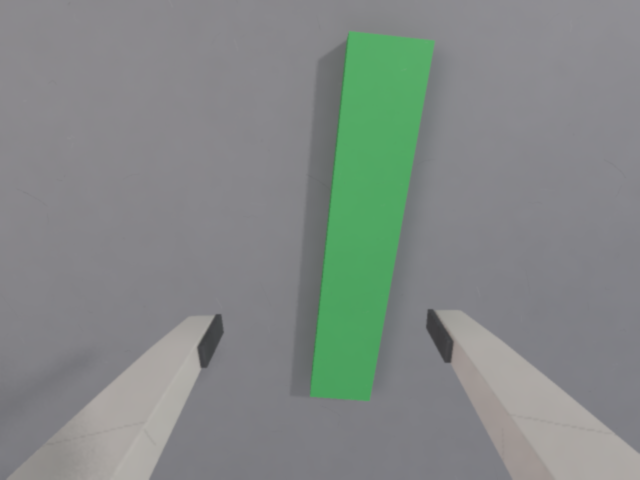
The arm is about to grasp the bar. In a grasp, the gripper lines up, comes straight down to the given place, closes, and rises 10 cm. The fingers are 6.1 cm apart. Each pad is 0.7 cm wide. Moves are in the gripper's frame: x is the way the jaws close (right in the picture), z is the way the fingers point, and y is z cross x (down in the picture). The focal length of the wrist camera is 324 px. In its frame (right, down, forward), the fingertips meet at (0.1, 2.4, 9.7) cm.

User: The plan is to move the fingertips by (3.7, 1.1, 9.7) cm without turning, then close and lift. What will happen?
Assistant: A finger hits the bar on the way in.

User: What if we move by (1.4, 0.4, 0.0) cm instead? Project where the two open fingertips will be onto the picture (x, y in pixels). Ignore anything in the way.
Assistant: (269, 332) and (470, 328)
